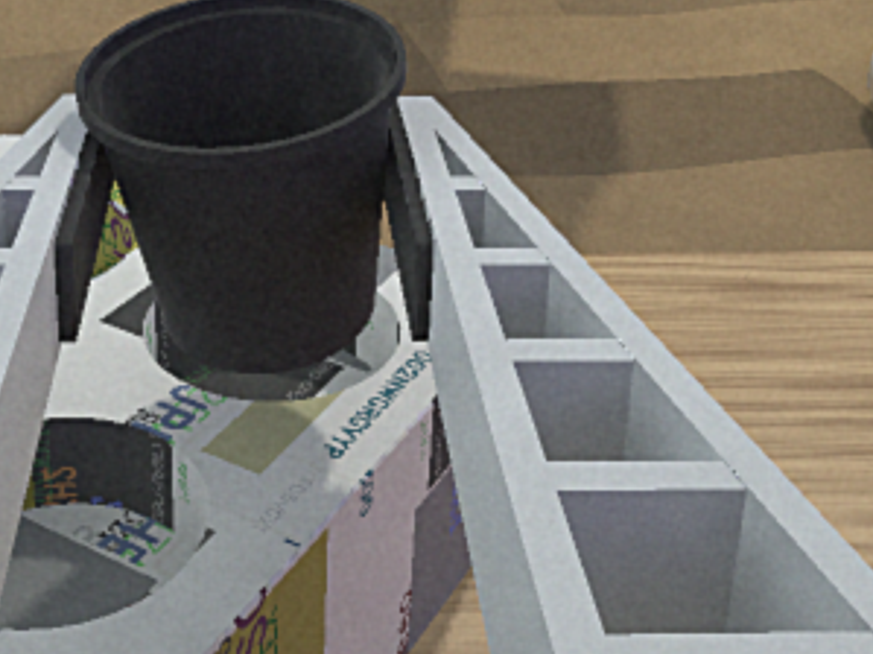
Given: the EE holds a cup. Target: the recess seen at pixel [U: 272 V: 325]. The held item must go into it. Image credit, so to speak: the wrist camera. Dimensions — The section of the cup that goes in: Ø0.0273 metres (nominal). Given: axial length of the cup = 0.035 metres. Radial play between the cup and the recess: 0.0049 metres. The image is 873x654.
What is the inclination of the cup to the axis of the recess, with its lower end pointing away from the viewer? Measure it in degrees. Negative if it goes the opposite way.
7
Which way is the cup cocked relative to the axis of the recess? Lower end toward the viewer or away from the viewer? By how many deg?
away, 7°
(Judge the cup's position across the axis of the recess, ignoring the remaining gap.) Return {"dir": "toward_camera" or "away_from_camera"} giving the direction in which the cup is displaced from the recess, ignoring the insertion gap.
{"dir": "toward_camera"}
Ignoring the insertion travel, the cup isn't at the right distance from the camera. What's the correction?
Move it farther from the camera.
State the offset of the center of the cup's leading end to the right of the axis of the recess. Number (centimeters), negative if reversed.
-0.04
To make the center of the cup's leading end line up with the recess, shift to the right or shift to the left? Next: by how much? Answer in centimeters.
right, 0.04 cm
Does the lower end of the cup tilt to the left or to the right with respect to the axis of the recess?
right
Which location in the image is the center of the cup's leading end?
(269, 302)
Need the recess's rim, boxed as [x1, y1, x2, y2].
[142, 260, 400, 401]
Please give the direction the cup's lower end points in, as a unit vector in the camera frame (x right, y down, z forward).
[0.08, 0.86, 0.51]
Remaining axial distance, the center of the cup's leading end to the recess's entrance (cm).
1.48 cm
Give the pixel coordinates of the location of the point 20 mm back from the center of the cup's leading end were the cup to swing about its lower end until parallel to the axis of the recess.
(270, 162)
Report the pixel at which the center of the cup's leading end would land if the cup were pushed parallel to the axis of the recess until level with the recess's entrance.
(269, 397)
